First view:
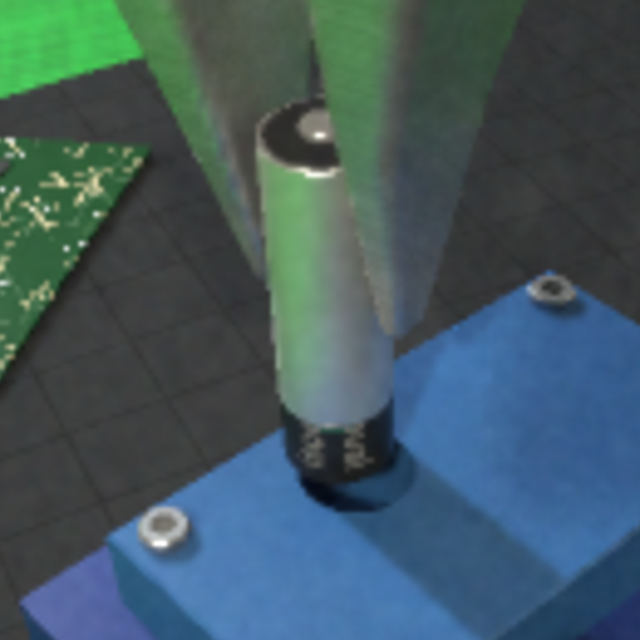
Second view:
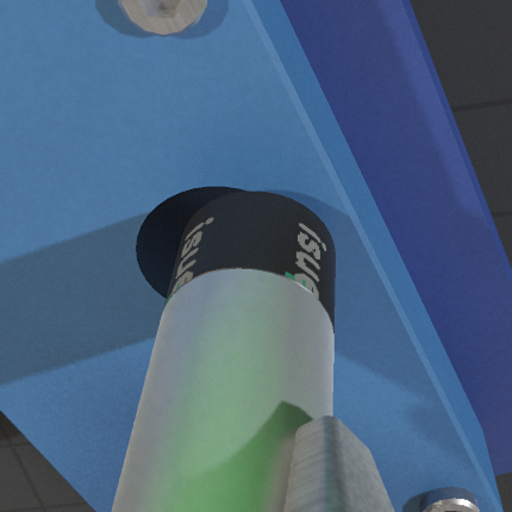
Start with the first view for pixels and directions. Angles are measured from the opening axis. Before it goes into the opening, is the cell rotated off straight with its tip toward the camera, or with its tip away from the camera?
It's rotated with its tip away from the camera.
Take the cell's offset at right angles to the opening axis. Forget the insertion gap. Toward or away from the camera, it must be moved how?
Toward the camera
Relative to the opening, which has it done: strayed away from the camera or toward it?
away
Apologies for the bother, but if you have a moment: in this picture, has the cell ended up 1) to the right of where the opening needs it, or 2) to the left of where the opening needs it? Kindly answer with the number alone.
2
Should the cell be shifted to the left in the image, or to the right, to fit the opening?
It should be shifted to the right.
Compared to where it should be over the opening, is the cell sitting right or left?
left
